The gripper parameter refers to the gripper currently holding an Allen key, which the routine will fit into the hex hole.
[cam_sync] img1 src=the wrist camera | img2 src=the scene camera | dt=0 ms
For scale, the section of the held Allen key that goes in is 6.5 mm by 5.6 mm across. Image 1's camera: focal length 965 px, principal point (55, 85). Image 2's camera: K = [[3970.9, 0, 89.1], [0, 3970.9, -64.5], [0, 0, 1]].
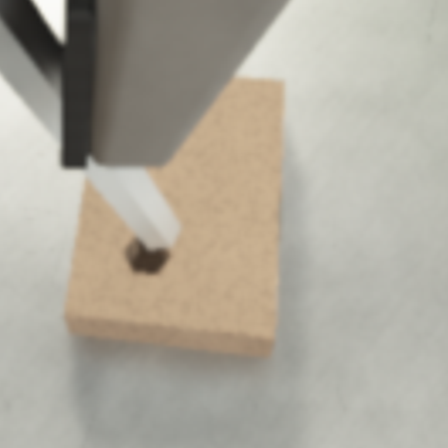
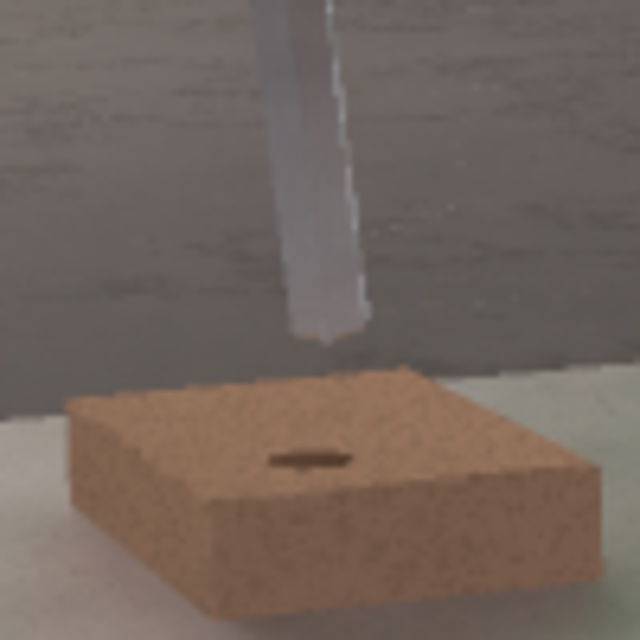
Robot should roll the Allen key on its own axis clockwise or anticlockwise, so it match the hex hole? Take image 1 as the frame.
clockwise
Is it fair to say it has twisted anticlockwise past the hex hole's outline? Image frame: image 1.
Yes
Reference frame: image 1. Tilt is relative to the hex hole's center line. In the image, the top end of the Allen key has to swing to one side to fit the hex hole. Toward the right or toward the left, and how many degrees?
Toward the right, 9°
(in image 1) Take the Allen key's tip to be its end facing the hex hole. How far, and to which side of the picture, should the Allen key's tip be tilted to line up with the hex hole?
9° to the left
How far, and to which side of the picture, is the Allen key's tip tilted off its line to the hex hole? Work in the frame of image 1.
9° to the right
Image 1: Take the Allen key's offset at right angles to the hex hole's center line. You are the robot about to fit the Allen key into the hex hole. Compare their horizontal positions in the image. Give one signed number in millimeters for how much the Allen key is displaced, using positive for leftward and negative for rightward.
-2.0 mm
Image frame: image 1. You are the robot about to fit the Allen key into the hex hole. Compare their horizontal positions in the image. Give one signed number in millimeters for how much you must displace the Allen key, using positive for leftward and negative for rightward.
+2.0 mm
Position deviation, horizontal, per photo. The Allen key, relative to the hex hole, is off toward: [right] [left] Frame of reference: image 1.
Right
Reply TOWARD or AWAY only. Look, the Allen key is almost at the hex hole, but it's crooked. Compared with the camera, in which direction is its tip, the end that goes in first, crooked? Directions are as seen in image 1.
AWAY
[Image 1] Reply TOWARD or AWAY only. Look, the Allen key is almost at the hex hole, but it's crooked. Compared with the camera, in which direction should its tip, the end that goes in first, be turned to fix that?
TOWARD
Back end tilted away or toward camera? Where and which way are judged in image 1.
toward
